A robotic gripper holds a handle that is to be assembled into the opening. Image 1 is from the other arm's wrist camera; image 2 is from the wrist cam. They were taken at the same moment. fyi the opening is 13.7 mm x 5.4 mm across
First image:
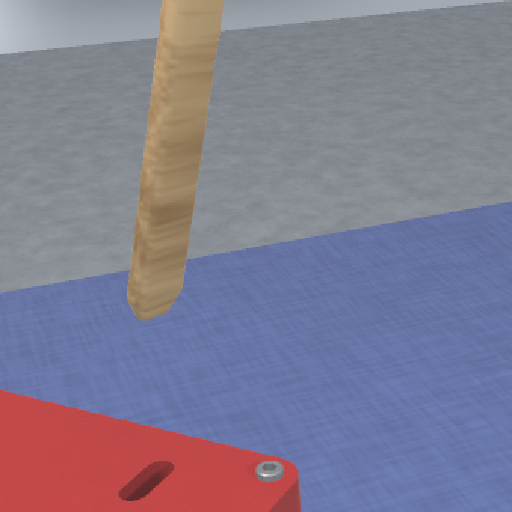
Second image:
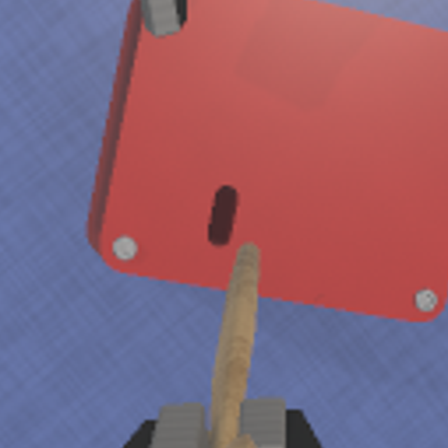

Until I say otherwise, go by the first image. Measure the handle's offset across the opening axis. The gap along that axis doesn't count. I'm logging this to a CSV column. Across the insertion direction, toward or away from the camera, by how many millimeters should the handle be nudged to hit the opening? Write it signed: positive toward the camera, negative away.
6.4
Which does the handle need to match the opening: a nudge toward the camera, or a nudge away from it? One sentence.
It needs a nudge toward the camera.
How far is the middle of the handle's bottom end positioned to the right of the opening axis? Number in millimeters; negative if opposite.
5.5
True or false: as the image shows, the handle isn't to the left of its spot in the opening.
True
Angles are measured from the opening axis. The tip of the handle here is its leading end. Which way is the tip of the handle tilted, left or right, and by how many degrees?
Left, 14 degrees
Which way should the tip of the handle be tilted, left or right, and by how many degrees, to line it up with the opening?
Right, 14 degrees
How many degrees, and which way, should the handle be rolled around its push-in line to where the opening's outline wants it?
4° counterclockwise.
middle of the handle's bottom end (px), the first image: (152, 313)
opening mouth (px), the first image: (146, 480)
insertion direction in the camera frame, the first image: [0.02, 0.86, 0.52]
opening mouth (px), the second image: (222, 216)
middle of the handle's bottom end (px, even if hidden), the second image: (243, 269)
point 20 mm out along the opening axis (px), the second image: (241, 223)
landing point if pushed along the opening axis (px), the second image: (215, 253)
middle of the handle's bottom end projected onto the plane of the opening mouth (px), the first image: (173, 457)
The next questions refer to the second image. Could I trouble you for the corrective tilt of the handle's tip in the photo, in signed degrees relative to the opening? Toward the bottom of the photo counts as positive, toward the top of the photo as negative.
+5°
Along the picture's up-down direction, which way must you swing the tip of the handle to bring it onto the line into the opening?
Downward
